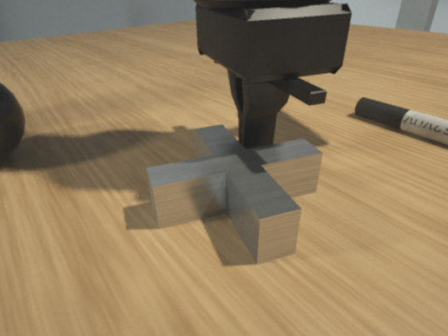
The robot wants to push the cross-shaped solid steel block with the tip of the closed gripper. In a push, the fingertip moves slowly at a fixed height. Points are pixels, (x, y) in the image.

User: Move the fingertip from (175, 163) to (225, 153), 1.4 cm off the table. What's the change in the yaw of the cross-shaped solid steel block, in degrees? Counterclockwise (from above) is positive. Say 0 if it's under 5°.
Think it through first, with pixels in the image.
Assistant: In the image, it goes mostly right.
The center of mass is at (236, 180).
The push's line passes above the center of mass.
Pushing right, above the center of mass, turns it clockwise.
Answer: -26
